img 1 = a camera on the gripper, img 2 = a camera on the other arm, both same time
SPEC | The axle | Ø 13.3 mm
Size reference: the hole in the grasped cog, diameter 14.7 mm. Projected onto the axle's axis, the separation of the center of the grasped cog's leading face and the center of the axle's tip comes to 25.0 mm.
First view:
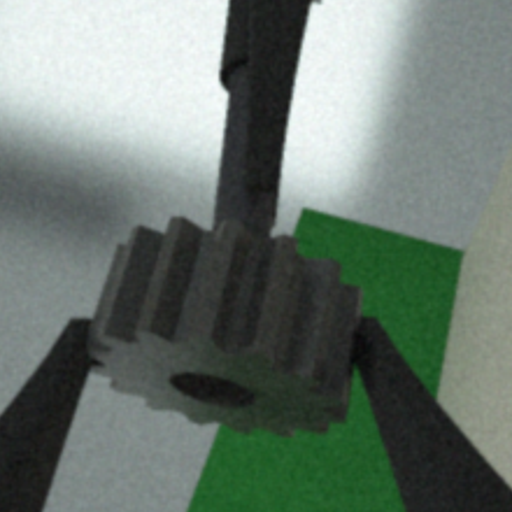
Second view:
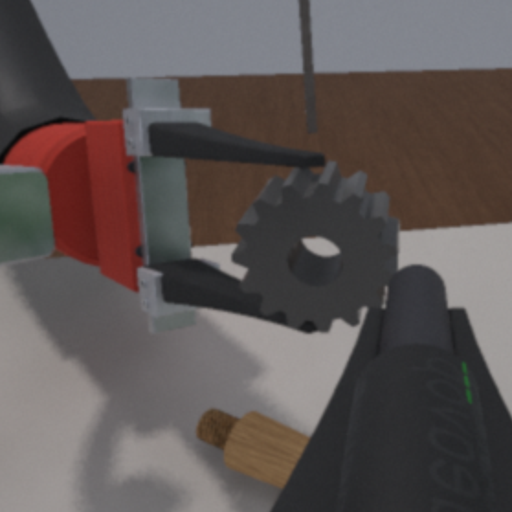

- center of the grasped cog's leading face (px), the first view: (238, 286)
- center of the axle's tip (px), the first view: (240, 237)
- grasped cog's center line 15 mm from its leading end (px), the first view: (218, 364)
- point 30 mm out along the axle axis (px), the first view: (228, 365)
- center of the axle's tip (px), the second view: (416, 292)
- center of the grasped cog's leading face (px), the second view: (315, 262)
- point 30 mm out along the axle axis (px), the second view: (416, 252)
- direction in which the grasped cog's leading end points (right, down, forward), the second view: [0.00, 0.41, -0.91]
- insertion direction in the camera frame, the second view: [0.00, 0.29, -0.96]
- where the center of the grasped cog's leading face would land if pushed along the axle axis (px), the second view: (297, 297)
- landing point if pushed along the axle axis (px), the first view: (249, 168)
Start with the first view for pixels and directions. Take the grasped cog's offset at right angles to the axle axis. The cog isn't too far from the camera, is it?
No, it isn't.
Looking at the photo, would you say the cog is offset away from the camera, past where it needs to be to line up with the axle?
No
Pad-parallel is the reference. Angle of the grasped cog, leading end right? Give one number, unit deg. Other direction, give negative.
13
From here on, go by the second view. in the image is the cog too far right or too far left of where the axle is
too far left
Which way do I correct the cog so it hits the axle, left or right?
right
